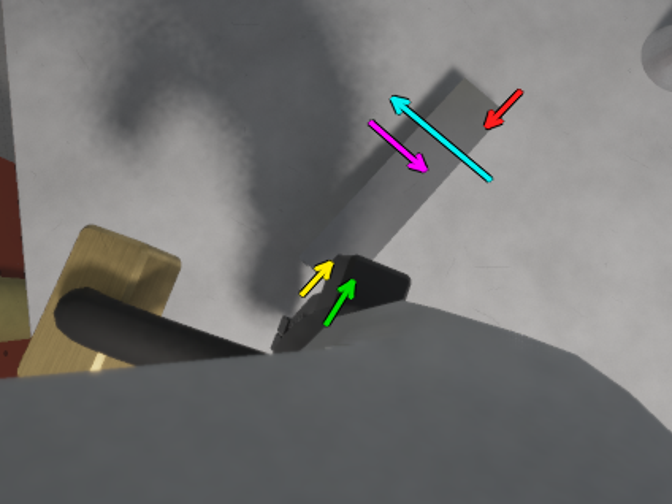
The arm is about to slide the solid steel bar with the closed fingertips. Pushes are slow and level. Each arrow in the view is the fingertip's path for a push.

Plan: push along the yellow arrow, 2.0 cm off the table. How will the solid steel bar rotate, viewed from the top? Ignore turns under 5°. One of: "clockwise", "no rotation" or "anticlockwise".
no rotation
